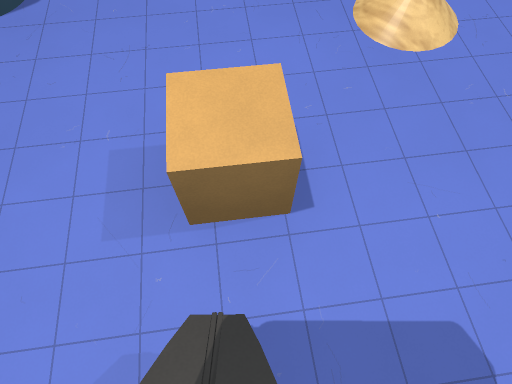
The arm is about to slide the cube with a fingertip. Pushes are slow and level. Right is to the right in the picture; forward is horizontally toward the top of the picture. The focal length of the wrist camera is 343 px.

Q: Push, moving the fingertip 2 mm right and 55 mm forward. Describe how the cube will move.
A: It slides along with almost no turn.
